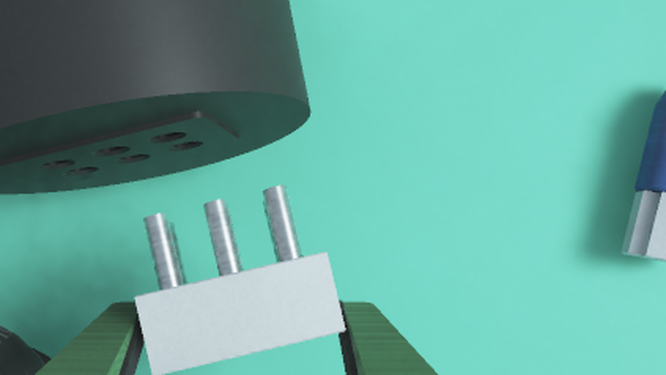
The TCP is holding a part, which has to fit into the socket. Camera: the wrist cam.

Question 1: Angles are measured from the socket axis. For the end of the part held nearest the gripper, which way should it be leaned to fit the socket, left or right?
left

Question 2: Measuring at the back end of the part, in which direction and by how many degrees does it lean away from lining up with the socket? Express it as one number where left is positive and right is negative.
-1.7°

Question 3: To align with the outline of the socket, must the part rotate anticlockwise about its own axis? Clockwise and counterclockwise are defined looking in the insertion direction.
yes

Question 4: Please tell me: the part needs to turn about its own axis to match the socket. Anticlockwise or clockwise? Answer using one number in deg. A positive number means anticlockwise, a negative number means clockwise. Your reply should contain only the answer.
12.1

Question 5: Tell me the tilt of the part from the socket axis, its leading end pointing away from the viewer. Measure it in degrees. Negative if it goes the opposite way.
3.7

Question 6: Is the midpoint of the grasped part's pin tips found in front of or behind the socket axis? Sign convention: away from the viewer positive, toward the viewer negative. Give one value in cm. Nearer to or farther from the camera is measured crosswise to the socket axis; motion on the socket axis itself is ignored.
-0.46

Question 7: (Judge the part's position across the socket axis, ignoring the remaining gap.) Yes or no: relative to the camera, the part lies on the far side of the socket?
No

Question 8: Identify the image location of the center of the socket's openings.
(122, 155)

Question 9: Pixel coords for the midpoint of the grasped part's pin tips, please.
(216, 207)

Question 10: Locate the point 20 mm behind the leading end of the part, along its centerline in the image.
(238, 303)

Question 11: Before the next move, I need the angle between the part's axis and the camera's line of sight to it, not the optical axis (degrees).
80.0 degrees

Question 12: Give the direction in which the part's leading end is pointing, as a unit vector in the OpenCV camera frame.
[-0.23, -0.97, 0.04]

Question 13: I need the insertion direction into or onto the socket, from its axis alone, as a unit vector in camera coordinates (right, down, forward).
[-0.20, -0.98, -0.02]

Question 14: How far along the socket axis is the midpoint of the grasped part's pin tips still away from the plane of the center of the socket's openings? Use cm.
1.48 cm

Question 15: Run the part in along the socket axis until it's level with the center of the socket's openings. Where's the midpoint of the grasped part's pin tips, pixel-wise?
(202, 136)
